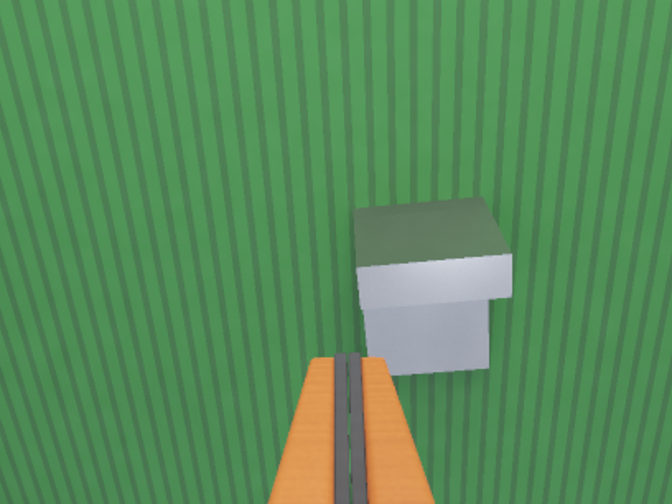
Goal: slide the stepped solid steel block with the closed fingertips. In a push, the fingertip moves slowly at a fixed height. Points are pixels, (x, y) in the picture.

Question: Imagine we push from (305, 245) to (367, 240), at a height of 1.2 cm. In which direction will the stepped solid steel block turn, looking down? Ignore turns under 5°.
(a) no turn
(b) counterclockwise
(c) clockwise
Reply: c
